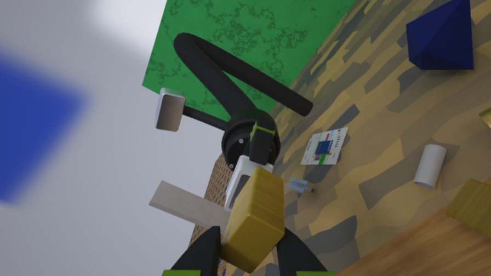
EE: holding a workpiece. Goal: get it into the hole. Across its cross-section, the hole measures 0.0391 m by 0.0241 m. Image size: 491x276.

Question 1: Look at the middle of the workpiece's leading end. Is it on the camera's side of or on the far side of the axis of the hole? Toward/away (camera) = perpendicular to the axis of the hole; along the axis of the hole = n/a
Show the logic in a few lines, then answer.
Leading end at (258, 190), hole at (247, 195)
Gap along the axis ≈ 17.2 mm
Pushed straight in, it lands at (258, 177)
Its miss has a component of 18.4 px towards the camera
Scale that way ≈ 0.99 px/mm
Offset = 18.4 / 0.99 = 18.6 mm
Final answer: Camera's side
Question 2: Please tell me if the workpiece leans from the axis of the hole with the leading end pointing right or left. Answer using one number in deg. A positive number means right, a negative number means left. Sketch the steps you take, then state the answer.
Leading end at (258, 190)
50 mm back along its center line: (250, 242)
If it were straight, that would be at (259, 245)
The difference has a component of 9.0 px left
At about 1.81 px/mm, that's 9.0 / 1.81 = 5.0 mm
Its back end leans asin(5.0 / 50) = 6° that way, so its leading end points right
Final answer: 6
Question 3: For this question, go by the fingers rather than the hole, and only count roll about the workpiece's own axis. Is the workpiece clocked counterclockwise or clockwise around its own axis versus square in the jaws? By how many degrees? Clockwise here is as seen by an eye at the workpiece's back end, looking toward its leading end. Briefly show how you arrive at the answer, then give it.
Across its leading end, its midline runs from (246, 183) to (270, 197)
Square in the fingers, that would run from (244, 189) to (272, 191)
So it's rolled about 29° clockwise
Final answer: Clockwise, 29°
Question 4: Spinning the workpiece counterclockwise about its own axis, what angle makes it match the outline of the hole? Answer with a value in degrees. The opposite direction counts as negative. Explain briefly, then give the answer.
Across its leading end, its midline runs from (246, 183) to (270, 197)
Matched to the hole, that would run from (245, 185) to (271, 195)
So it's rolled about 9° clockwise
Final answer: 9
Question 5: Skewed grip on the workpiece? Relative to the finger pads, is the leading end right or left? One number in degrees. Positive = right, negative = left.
8
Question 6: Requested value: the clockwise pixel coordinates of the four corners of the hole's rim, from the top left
(242, 173), (269, 182), (253, 216), (227, 208)
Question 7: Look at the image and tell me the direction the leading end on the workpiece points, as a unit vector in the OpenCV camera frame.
[0.15, -0.36, 0.92]
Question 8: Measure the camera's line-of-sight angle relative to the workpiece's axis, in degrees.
34°
